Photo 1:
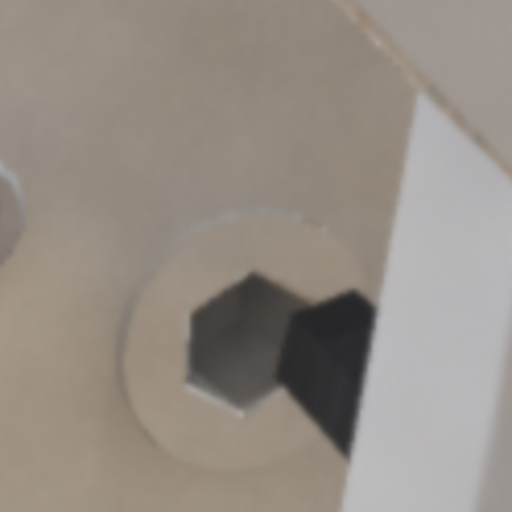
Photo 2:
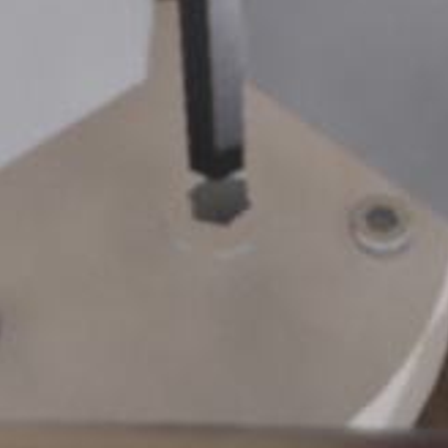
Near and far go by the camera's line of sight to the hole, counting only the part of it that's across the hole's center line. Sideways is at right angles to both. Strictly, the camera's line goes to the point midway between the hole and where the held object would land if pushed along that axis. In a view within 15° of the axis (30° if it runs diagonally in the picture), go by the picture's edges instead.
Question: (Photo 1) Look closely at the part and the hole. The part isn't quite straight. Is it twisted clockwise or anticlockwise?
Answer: clockwise

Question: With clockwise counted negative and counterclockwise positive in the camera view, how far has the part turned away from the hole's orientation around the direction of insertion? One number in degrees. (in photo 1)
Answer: -10°

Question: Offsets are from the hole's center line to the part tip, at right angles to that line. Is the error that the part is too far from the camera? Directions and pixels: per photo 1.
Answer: No

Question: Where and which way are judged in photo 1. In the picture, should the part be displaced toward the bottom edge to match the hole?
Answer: Yes

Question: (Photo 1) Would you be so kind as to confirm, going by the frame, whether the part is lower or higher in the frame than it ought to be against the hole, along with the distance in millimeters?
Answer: Higher, 2.5 mm

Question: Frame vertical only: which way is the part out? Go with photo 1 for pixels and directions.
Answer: Toward the top
